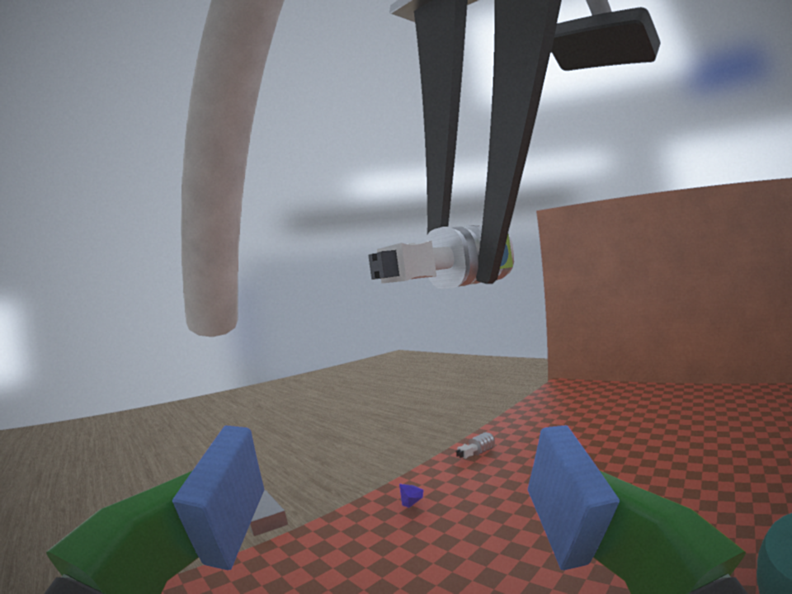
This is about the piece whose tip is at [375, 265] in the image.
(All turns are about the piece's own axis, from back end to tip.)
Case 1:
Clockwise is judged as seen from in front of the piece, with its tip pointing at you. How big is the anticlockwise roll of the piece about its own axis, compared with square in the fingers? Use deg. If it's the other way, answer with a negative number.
15
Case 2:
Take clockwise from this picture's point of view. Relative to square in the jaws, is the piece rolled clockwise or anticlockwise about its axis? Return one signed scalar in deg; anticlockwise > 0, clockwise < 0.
15
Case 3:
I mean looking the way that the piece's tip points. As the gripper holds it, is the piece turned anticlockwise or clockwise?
clockwise
